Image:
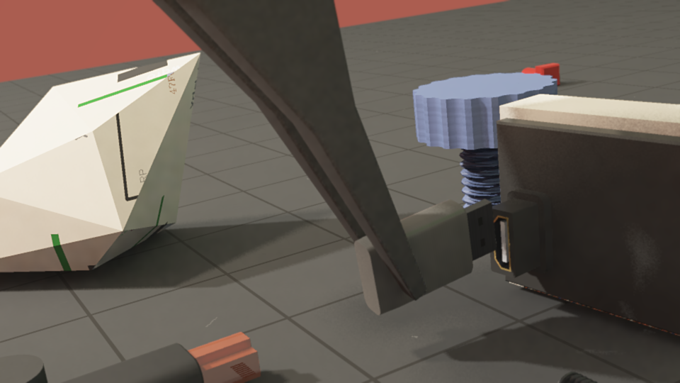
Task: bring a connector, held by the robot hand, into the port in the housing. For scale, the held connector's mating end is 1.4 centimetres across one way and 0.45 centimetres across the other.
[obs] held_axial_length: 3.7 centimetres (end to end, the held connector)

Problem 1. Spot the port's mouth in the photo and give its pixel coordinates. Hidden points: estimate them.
(501, 242)

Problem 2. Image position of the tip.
(489, 223)

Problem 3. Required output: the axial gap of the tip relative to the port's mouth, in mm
3.7 mm

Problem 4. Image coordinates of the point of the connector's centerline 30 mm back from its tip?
(392, 267)

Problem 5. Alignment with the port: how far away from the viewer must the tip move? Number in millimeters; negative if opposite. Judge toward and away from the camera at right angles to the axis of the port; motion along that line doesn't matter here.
2.7

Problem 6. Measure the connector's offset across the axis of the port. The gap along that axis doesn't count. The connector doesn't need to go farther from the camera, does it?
Yes, it does.

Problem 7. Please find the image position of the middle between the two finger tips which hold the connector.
(401, 282)

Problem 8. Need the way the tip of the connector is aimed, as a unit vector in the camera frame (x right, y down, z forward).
[0.86, -0.35, 0.37]

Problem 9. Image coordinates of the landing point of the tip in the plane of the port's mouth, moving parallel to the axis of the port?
(499, 219)

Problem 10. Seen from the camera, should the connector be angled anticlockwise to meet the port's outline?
Yes

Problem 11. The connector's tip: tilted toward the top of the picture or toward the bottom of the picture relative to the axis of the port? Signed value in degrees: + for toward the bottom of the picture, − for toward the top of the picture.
-2

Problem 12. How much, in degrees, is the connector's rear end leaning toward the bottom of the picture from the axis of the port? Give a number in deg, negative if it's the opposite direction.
2

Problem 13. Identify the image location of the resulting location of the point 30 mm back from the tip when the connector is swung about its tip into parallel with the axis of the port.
(403, 257)

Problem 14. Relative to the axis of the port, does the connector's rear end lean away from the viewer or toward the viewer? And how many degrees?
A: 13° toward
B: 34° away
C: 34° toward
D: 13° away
D

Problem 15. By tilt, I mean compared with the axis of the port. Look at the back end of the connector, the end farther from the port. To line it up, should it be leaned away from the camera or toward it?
Toward it
